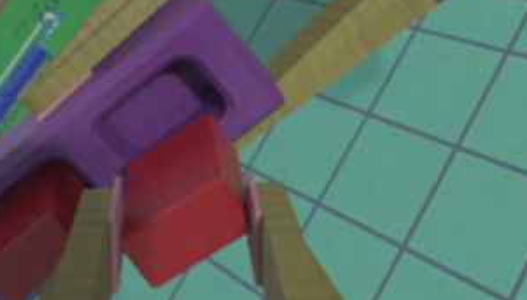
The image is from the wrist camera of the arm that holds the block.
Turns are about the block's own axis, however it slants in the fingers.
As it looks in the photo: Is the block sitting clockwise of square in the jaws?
no
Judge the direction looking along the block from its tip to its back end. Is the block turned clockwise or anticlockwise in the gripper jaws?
clockwise
